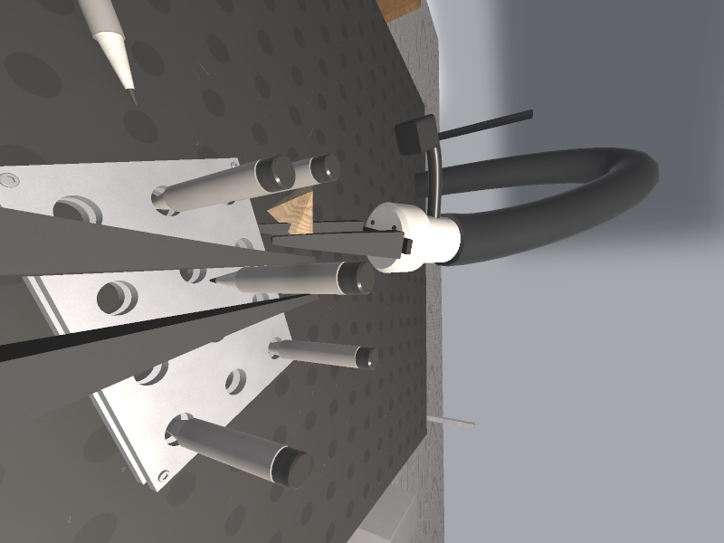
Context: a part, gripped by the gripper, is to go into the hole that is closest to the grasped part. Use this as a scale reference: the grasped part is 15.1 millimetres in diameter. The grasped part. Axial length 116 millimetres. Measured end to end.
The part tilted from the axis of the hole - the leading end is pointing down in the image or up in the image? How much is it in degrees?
up, 0.5 degrees
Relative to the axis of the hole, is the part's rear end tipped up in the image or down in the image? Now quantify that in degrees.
down, 0.5 degrees
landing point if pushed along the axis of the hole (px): (204, 280)
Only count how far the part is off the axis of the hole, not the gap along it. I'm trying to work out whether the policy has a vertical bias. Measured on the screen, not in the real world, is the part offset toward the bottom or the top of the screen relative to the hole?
Bottom
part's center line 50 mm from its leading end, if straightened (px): (268, 278)
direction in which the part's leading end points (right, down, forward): [-0.86, 0.03, 0.51]
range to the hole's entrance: 21.6 cm
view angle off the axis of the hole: 33.0 degrees
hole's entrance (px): (193, 269)
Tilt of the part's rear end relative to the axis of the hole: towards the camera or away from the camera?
towards
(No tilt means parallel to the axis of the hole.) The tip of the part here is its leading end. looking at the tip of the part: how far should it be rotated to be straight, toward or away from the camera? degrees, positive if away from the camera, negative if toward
-3.4°
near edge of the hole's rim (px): (179, 269)
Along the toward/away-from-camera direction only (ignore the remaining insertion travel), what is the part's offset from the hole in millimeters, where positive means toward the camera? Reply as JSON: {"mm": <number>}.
{"mm": -6.7}
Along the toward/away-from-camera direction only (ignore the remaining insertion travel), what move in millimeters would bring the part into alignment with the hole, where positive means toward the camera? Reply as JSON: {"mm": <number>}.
{"mm": 6.7}
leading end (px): (210, 280)
